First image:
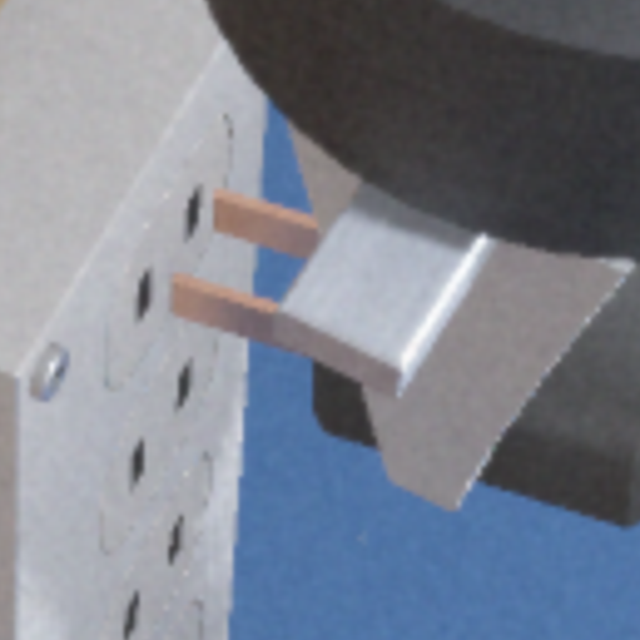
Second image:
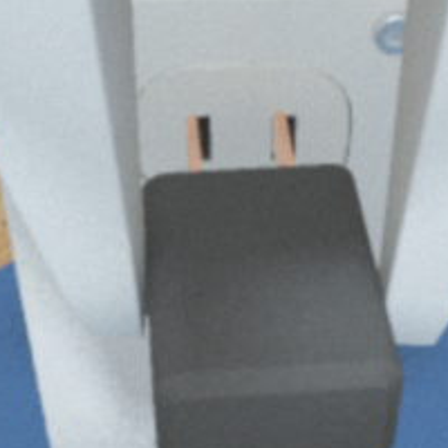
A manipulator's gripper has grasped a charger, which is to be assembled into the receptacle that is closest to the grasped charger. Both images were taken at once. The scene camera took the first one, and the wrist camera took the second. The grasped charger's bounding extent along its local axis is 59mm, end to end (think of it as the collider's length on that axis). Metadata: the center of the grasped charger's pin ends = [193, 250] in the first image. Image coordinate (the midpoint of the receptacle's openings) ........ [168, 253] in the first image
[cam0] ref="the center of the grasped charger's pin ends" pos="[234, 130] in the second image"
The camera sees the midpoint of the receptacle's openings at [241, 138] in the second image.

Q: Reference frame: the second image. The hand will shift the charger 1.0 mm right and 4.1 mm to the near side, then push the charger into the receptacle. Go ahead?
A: Not yet. That move goes the wrong way. Swing the charger's back end 4 deg left and 3 deg to the far side, pivoting on its leading end. Move the charger 1.0 mm right and 4.1 mm to the far side. Then slide it straight in.
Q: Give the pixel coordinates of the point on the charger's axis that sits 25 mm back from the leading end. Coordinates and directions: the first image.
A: [401, 315]
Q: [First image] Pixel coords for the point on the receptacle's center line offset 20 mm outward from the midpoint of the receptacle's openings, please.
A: [328, 320]
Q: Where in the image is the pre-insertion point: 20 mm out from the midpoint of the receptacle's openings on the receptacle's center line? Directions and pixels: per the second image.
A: [244, 229]
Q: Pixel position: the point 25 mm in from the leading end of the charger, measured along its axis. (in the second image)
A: [251, 240]
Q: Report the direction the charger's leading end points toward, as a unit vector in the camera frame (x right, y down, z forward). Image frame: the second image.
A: [-0.08, -0.74, 0.67]
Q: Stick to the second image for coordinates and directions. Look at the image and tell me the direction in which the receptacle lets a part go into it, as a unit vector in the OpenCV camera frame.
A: [-0.01, -0.78, 0.63]
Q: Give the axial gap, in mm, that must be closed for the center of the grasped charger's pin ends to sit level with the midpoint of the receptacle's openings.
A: 3.4 mm
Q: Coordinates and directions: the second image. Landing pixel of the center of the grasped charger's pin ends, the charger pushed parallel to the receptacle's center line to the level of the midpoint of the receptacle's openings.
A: [234, 115]
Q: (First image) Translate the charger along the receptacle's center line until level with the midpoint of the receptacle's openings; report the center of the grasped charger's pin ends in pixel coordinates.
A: [165, 239]
